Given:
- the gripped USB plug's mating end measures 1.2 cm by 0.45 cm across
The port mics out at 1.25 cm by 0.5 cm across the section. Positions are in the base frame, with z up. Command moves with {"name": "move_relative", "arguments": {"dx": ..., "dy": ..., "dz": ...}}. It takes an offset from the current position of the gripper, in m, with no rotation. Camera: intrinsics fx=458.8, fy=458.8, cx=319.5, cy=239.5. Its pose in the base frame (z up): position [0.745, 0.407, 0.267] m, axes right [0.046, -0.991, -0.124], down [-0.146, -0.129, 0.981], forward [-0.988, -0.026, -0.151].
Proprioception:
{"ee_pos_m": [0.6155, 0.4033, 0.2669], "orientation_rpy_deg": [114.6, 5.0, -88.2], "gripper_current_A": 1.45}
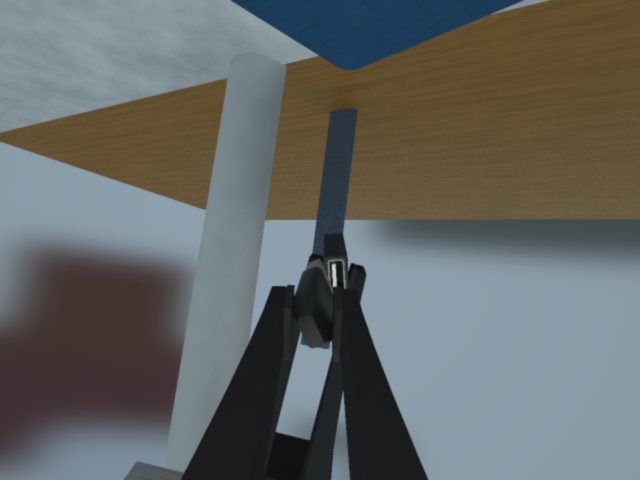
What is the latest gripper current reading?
1.45 A
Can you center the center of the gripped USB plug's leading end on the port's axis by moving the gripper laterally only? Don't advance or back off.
{"name": "move_relative", "arguments": {"dx": -0.0018, "dy": -0.0068, "dz": 0.0044}}
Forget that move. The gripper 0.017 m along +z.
{"name": "move_relative", "arguments": {"dx": 0.0000, "dy": 0.0000, "dz": 0.0170}}
